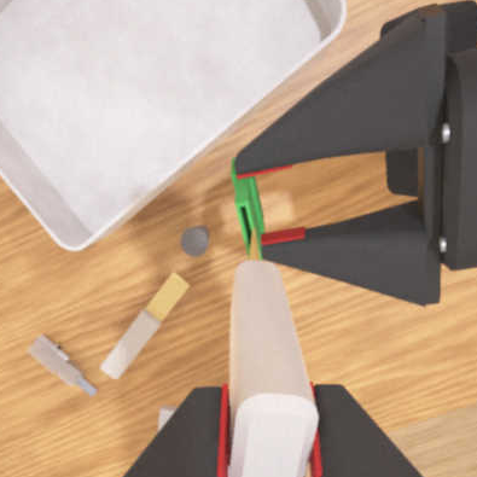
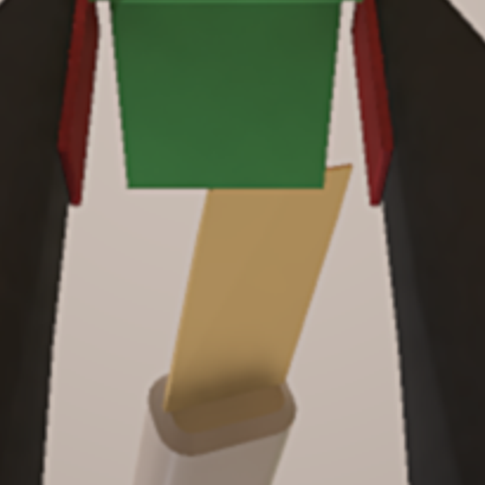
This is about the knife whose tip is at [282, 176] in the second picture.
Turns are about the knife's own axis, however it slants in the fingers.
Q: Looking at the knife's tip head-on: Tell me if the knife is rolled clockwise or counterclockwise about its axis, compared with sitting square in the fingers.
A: Counterclockwise

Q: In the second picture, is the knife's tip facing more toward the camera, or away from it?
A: Toward

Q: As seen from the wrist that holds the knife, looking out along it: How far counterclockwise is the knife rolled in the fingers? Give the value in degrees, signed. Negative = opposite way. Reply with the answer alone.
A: -9

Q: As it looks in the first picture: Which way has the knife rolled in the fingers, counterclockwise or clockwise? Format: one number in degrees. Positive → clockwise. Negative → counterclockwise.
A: 9

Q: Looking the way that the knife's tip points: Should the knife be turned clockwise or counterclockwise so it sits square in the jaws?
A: Counterclockwise
